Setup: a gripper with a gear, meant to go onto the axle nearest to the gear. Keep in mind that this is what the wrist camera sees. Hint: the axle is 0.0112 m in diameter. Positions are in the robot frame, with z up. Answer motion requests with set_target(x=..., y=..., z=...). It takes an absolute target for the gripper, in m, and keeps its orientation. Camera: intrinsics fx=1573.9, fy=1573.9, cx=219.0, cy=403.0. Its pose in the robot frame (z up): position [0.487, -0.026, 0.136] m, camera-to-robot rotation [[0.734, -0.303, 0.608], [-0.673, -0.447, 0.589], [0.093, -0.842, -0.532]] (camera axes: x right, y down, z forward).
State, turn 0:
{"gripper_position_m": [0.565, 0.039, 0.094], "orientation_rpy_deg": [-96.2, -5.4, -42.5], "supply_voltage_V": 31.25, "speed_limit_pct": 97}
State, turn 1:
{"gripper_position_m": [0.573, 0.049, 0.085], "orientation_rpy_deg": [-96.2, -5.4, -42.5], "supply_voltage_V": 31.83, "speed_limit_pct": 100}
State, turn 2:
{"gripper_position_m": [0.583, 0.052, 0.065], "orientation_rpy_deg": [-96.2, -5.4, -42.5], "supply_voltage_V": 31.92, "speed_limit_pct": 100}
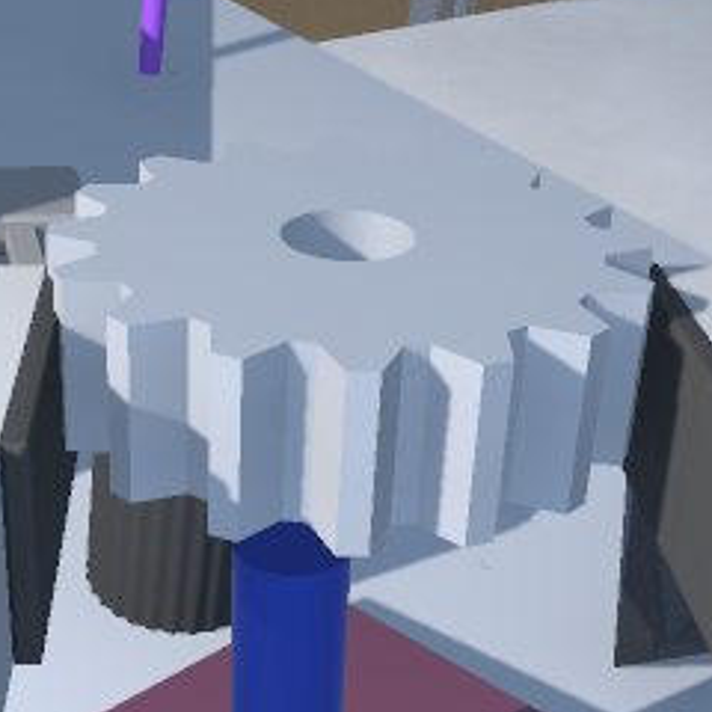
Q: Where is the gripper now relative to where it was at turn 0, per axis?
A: [0.018, 0.013, -0.029]
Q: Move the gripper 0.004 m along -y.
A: set_target(x=0.583, y=0.048, z=0.065)
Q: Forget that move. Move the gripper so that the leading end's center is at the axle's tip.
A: set_target(x=0.580, y=0.053, z=0.049)
